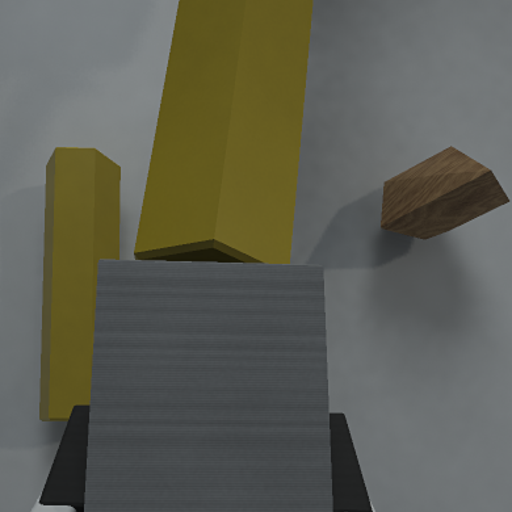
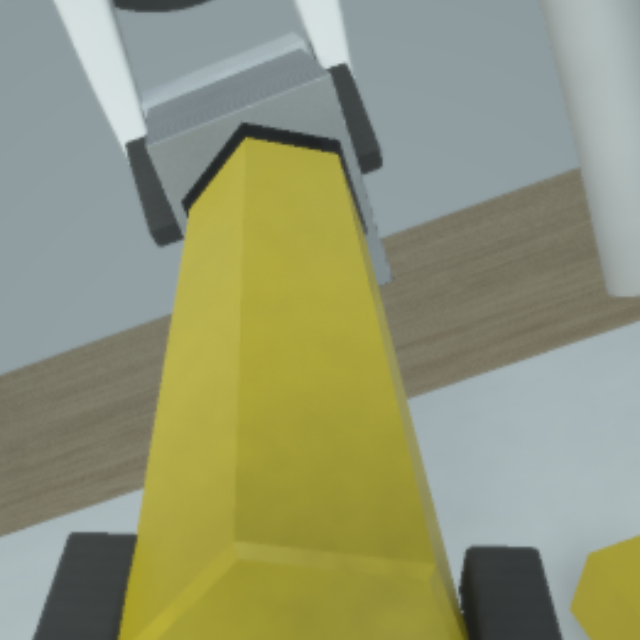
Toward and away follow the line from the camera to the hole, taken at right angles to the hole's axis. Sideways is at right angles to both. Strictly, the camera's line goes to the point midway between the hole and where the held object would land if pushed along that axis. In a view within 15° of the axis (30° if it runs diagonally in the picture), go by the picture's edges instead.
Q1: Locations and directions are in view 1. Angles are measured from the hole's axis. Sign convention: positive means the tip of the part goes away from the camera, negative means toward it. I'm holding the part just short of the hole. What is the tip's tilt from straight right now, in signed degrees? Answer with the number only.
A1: -3
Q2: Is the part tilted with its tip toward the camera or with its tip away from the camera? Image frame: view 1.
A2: It's tilted 3° with its tip toward the camera.
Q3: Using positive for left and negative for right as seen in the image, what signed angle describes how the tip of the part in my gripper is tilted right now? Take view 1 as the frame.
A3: 6°
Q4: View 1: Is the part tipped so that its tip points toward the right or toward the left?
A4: Its tip points toward the left.
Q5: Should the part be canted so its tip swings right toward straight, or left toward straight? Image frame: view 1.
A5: Right
